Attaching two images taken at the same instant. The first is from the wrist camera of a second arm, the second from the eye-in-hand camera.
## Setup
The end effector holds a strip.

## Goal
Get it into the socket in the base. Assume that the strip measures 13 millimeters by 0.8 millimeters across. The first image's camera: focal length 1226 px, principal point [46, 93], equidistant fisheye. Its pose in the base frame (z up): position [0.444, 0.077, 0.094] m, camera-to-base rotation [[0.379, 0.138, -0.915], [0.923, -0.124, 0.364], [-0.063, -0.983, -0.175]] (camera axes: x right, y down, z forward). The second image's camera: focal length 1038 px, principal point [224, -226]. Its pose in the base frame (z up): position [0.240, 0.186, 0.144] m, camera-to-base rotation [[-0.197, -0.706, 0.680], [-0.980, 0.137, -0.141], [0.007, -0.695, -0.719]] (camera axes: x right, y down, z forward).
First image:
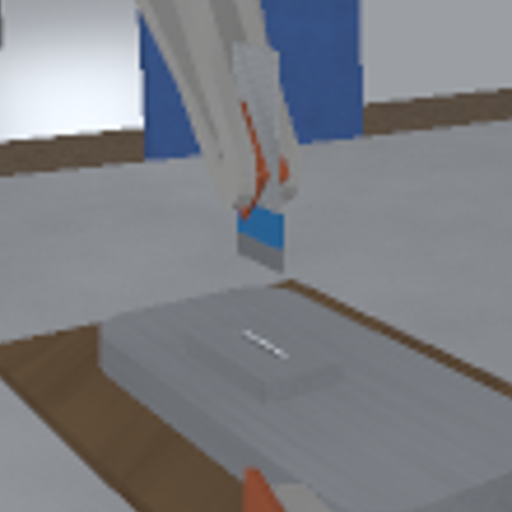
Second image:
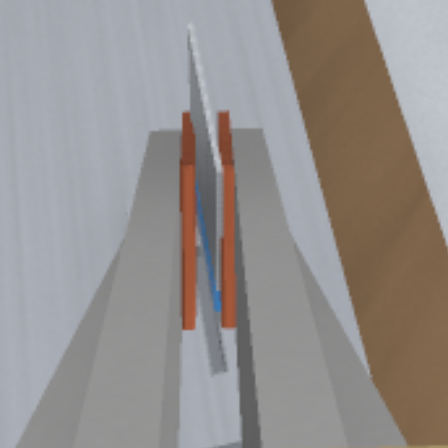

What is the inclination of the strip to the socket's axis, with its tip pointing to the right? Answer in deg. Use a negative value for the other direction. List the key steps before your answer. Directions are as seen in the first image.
Tip at [260, 263]
30 mm back along its center line: [256, 85]
If it were straight, that would be at [255, 85]
The difference has a component of 0.4 px to the right
At about 6.2 px/mm, that's 0.4 / 6.2 = 0.1 mm
Its tail end leans asin(0.1 / 30) = 0° that way
Answer: 0
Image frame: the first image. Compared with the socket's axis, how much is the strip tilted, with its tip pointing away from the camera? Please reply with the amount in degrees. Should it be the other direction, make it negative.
0
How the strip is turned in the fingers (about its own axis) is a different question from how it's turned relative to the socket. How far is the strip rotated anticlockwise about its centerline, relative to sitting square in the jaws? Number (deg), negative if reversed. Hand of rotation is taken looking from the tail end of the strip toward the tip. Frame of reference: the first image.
10
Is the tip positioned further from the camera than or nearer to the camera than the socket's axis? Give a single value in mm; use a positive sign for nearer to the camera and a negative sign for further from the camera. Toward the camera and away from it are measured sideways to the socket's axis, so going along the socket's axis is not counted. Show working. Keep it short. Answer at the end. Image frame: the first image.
The first image: tip at [260, 263], socket at [261, 344]
The second image: tip at [206, 258], socket at [207, 305]
Let g be the gap along the axis, d the offset away from the first image's camera, and s the offset to the right in the first image
s ≈ 0.1 mm
In the first image it looks 13.6 mm out along the axis: 0.93 g + 0.38 d = 13.6
In the second image it looks 4.4 mm out along the axis: 0.29 g - 0.89 d + 0.35 s = 4.4
Solving: g = 14.7 mm, d = -0.1 mm
Answer: 0.1
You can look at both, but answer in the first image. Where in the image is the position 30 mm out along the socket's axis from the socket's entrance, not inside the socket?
[257, 173]
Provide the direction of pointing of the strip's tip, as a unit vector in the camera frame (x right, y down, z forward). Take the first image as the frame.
[0.06, 0.98, 0.18]
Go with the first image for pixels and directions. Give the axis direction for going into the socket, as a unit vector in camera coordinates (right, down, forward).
[0.06, 0.98, 0.17]
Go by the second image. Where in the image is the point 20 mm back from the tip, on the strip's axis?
[205, 178]
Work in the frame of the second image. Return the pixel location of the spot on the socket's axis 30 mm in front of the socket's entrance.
[206, 200]
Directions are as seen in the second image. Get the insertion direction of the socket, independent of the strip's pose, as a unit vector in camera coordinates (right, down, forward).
[-0.01, 0.69, 0.72]
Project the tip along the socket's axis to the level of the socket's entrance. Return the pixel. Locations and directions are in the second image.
[207, 304]
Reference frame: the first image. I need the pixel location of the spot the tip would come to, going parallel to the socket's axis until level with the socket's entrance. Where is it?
[261, 344]
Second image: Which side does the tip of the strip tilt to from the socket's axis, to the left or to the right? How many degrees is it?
0°
